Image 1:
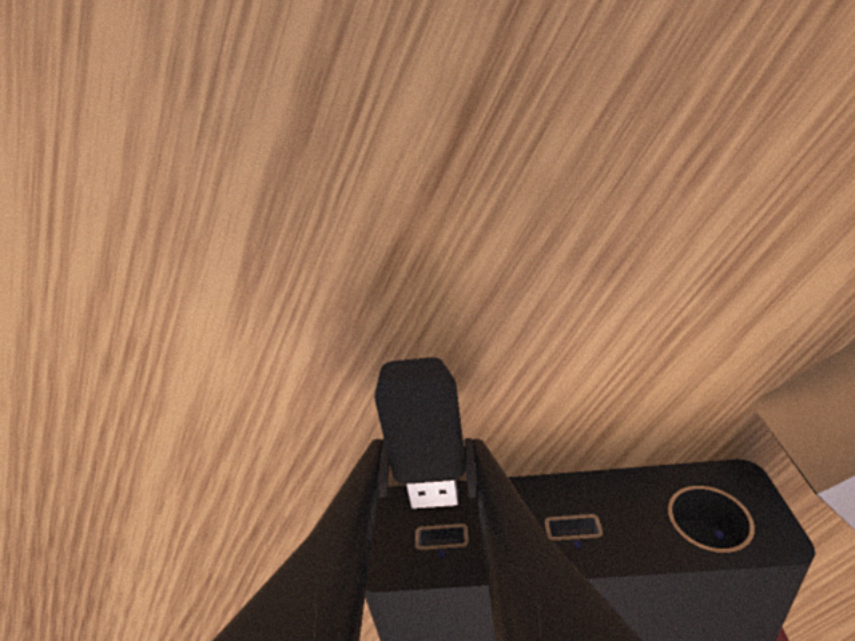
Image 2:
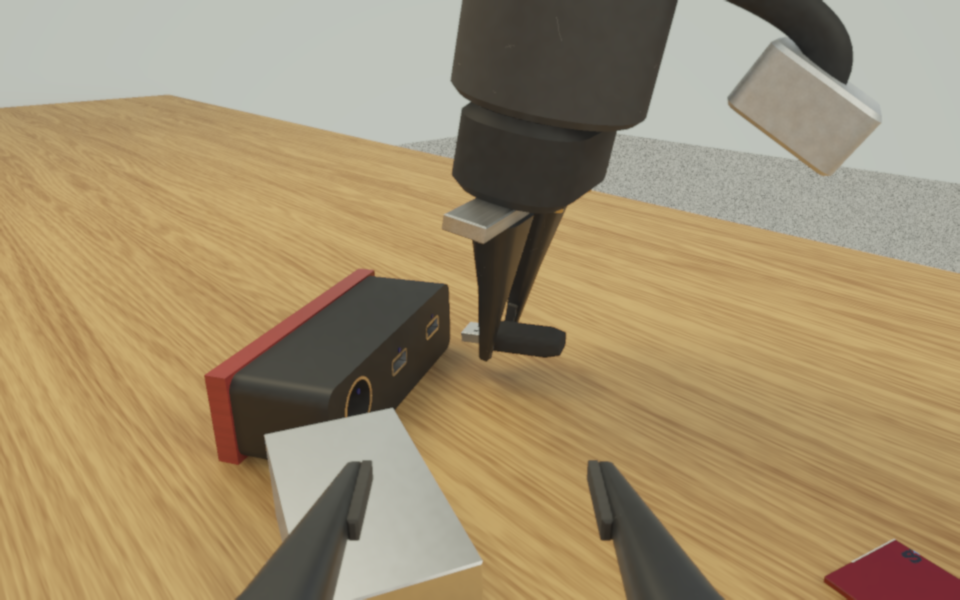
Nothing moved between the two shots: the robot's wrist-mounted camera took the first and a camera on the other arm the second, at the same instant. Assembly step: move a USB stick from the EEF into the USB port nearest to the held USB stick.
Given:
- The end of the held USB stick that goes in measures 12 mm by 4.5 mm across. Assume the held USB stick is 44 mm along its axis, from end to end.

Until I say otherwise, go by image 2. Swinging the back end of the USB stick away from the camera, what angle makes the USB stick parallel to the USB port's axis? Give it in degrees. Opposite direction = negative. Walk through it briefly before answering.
If it were straight, the USB stick would be seen about 72° from end-on
It's seen about 72° from end-on
Its back end leans 72 - 72 = 0°
So: 0

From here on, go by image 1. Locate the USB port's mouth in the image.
(441, 536)

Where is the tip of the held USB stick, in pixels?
(434, 499)

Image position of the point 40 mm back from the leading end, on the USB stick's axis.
(413, 382)

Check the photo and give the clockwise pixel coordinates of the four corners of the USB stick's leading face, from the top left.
(412, 494), (457, 490), (458, 505), (411, 508)

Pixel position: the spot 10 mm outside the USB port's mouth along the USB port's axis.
(437, 513)

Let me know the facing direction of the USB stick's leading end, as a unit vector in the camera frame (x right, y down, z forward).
[0.12, 0.83, 0.55]

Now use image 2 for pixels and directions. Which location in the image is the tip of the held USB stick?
(465, 331)

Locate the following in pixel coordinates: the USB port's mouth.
(432, 327)

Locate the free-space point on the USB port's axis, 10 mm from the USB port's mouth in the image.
(453, 330)

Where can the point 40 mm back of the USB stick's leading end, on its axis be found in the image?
(554, 342)

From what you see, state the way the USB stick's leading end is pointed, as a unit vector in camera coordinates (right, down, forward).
[-0.95, -0.11, 0.30]

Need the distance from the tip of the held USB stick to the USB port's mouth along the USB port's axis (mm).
15.8 mm

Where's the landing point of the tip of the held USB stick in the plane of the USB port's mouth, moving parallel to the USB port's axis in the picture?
(432, 327)

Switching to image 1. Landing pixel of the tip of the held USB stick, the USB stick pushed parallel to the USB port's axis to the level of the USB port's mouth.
(441, 536)
